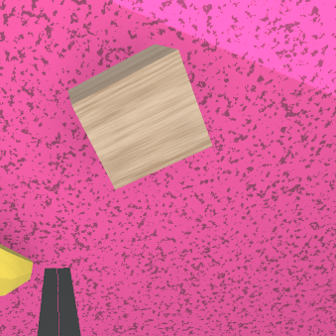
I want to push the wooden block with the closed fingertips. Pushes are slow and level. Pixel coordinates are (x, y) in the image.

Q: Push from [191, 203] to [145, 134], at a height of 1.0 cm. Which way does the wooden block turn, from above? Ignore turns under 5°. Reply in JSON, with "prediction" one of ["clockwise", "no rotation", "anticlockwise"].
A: {"prediction": "no rotation"}
